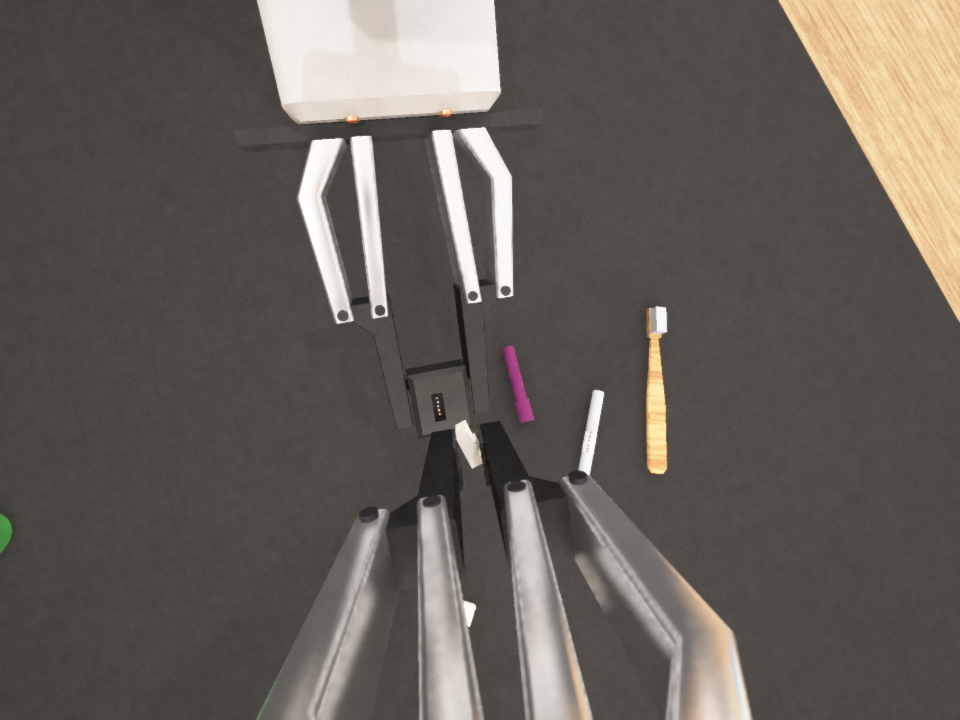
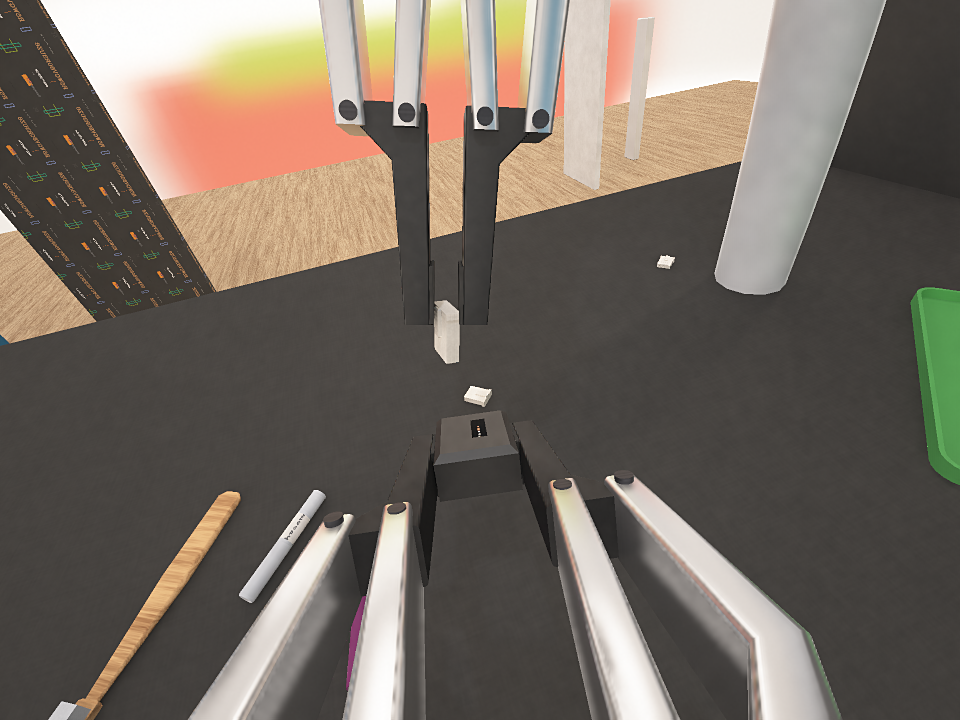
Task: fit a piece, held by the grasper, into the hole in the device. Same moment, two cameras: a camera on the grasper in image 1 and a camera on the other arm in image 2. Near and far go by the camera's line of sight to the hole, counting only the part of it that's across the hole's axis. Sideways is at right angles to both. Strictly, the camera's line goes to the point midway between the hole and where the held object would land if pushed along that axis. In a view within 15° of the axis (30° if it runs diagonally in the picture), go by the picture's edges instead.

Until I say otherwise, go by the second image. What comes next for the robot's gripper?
Tilt the piece's rear end 8° to the left and 9° away from the viewer, pivoting on its leading end. Twist it 18° clockwise, as seen from its rear end. Shift the piece 7.5 mm to the right and 5.7 mm toward the viewer. Then push it straight in.
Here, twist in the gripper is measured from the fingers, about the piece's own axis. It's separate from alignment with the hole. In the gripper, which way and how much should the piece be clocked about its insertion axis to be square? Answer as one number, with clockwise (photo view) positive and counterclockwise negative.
18°
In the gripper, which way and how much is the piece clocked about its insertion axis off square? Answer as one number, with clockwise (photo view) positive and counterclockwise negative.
-18°
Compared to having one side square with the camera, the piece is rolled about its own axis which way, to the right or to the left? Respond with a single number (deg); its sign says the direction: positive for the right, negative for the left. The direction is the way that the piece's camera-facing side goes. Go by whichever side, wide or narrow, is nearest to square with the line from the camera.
+19
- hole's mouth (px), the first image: (438, 407)
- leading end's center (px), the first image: (467, 436)
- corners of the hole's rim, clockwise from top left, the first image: (430, 394), (441, 392), (446, 419), (435, 422)
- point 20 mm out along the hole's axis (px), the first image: (444, 422)
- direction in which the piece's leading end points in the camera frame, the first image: [-0.06, -0.09, 0.99]
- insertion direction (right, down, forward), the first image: [-0.23, -0.20, 0.95]
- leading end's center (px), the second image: (446, 355)
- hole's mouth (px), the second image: (478, 427)
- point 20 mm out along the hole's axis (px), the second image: (471, 375)
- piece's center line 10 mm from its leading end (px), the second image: (446, 329)
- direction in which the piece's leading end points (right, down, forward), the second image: [-0.03, 0.90, 0.43]
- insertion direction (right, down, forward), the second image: [0.12, 0.95, 0.30]
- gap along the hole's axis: 26.3 mm
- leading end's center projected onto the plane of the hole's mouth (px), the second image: (456, 423)
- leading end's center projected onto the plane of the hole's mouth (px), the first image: (456, 415)
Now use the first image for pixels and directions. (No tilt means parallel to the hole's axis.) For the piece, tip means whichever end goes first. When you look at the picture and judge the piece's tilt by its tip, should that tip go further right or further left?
The tip should go further left.
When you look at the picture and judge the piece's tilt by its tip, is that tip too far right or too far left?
The tip is too far right.
